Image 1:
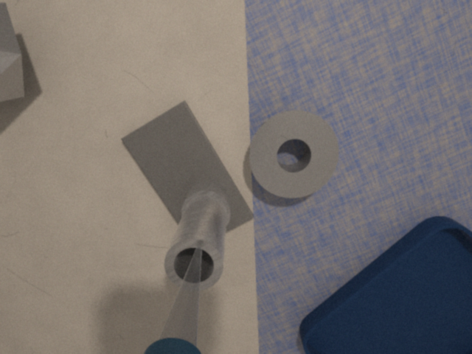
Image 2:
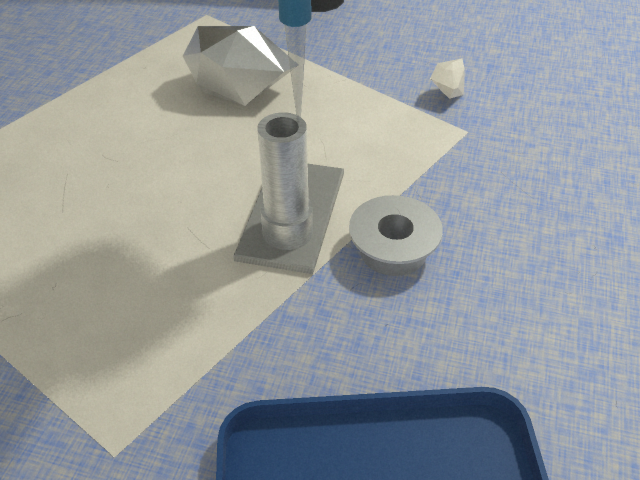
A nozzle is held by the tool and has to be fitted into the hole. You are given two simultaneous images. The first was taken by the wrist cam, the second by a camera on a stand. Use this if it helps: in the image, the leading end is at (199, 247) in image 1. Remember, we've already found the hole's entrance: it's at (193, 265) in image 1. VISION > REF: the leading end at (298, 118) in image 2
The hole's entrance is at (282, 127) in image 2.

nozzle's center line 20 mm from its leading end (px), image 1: (192, 277)
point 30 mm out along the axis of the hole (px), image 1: (181, 318)
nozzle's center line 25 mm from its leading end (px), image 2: (297, 74)
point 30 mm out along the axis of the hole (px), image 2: (279, 73)
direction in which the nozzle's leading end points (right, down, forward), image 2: [0.01, 0.69, 0.72]
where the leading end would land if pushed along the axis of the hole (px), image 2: (298, 121)
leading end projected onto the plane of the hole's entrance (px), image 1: (199, 245)
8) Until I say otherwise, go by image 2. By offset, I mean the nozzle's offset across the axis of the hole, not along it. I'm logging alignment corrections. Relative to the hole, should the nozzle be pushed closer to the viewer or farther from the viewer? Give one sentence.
It should be pushed closer to the viewer.
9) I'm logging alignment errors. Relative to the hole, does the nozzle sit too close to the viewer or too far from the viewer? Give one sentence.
It sits too far from the viewer.
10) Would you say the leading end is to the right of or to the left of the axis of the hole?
right
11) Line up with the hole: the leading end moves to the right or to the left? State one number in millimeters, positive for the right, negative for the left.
-8.2
